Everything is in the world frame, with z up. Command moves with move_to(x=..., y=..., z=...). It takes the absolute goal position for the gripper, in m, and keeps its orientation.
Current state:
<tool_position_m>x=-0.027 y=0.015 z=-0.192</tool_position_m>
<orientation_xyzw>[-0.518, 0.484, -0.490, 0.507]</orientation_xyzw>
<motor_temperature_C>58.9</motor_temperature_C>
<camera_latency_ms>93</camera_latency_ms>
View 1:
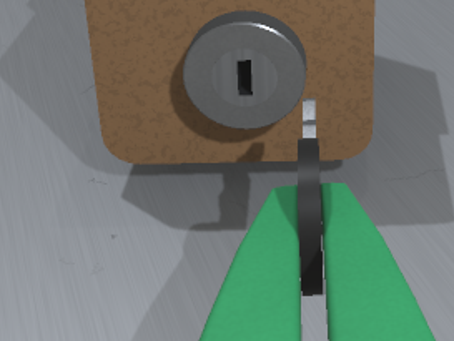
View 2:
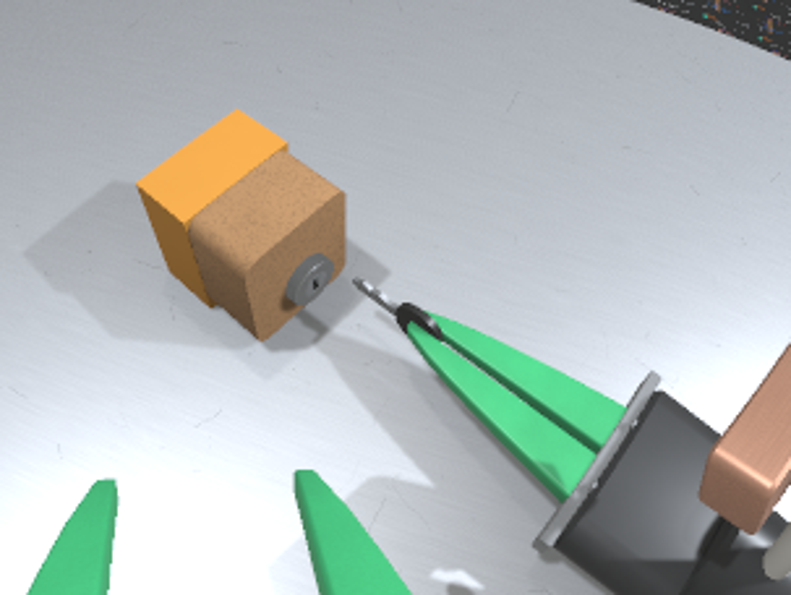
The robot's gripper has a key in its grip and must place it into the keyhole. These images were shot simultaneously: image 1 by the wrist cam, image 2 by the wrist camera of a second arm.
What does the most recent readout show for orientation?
[-0.518, 0.484, -0.490, 0.507]

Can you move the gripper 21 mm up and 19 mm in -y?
move_to(x=-0.027, y=-0.004, z=-0.171)
